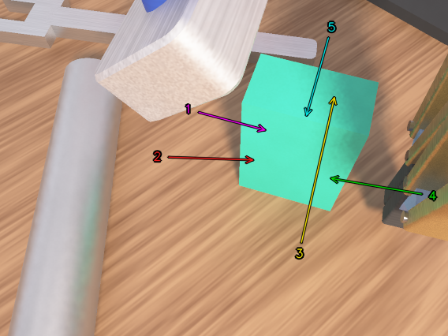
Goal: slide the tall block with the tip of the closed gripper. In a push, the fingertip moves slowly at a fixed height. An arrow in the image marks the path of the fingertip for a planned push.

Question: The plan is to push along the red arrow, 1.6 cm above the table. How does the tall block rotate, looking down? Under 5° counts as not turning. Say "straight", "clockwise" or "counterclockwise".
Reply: straight
